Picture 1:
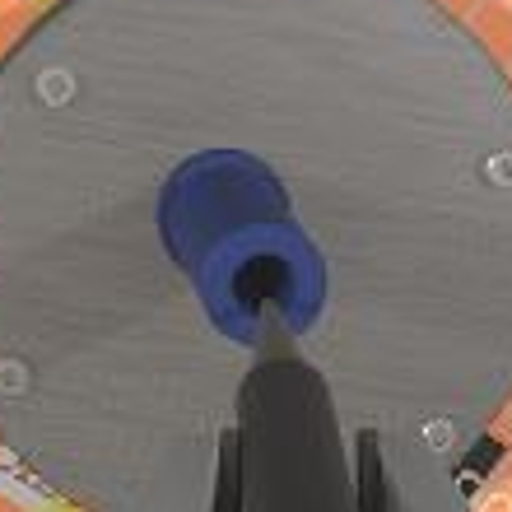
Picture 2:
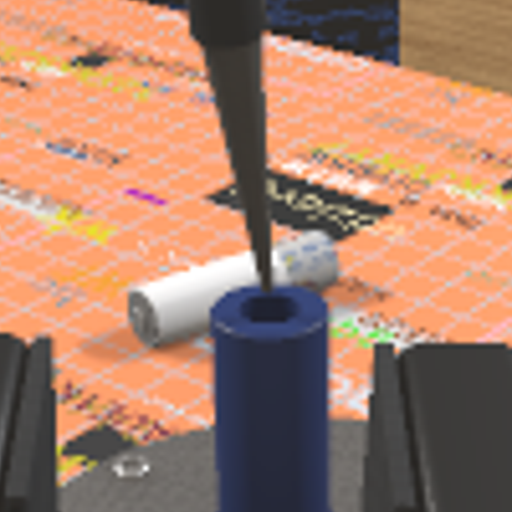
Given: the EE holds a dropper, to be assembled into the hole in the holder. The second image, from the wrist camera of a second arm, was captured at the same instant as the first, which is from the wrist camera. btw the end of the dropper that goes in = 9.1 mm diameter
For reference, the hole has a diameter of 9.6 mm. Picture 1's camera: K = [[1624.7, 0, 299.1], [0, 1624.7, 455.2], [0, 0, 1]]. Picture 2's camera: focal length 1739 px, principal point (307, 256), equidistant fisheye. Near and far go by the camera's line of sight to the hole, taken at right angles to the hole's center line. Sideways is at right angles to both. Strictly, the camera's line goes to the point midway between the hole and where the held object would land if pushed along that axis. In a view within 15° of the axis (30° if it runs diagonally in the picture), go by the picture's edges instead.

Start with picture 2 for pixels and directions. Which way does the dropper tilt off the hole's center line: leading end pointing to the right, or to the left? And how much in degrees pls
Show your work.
Leading end at (267, 290)
30 mm back along its center line: (240, 106)
If it were straight, that would be at (264, 106)
The difference has a component of 23.7 px to the left
At about 6.91 px/mm, that's 23.7 / 6.91 = 3.4 mm
Its tail end leans asin(3.4 / 30) = 7° that way, so its leading end points to the right
Final answer: Right, 7°
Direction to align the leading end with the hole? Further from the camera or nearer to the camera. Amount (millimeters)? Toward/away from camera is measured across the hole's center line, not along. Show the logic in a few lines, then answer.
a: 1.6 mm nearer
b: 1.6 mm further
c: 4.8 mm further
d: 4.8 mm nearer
Picture 2: leading end at (267, 290), hole at (269, 308)
Picture 1: leading end at (268, 305), hole at (264, 286)
Let g be the gap along the axis, d the offset away from picture 2's camera, and s the offset to the right in picture 2
s ≈ -0.2 mm
In picture 2 it looks 2.8 mm out along the axis: 0.88 g + 0.47 d = 2.8
In picture 1 it looks 2.5 mm out along the axis: 0.31 g - 0.86 d + 0.41 s = 2.5
Solving: g = 4.0 mm, d = -1.6 mm
Final answer: b
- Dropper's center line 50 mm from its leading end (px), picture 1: (287, 428)
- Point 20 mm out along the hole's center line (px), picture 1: (288, 327)
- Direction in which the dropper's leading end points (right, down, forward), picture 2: [0.12, 0.89, 0.43]
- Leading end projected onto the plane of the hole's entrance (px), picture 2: (268, 313)
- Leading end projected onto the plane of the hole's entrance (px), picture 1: (263, 297)
